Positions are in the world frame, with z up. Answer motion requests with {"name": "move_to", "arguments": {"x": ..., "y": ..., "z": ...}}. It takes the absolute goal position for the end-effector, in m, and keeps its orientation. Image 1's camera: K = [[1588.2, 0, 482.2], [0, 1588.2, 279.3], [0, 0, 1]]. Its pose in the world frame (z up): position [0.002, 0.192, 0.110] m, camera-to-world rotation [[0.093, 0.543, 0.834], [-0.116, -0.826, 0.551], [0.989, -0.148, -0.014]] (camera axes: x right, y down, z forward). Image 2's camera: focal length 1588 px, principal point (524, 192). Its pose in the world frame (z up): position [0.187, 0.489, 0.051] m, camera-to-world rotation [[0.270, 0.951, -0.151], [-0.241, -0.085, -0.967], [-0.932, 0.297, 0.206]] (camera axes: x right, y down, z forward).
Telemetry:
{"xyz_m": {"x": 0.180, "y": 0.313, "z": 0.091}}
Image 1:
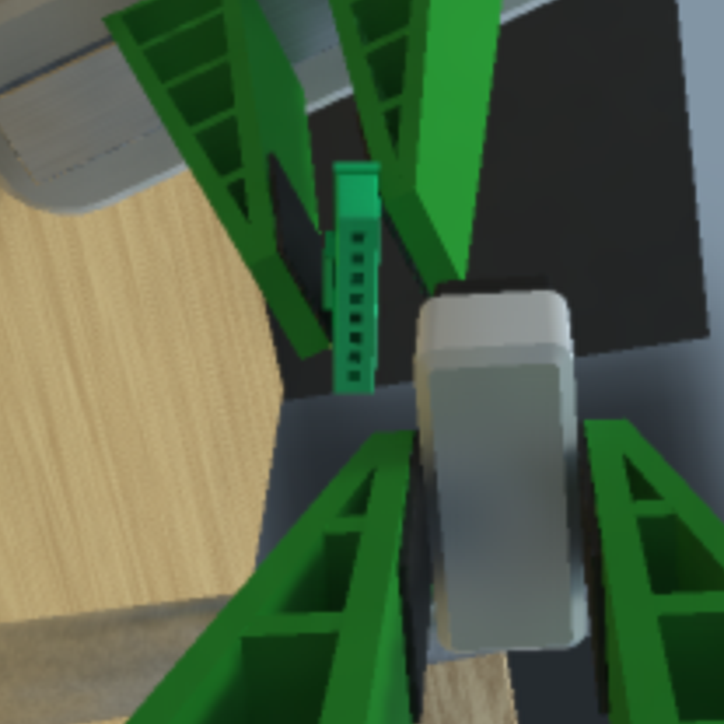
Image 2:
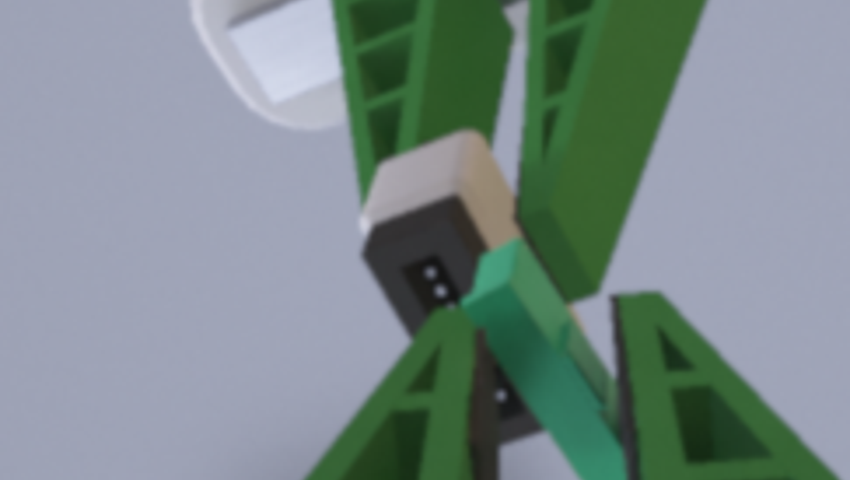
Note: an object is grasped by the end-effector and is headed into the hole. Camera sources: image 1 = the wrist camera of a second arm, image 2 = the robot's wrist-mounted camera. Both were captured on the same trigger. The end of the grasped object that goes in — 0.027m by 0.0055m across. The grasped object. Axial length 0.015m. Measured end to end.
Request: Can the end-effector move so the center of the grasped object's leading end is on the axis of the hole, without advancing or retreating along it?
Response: {"name": "move_to", "arguments": {"x": 0.186, "y": 0.308, "z": 0.109}}
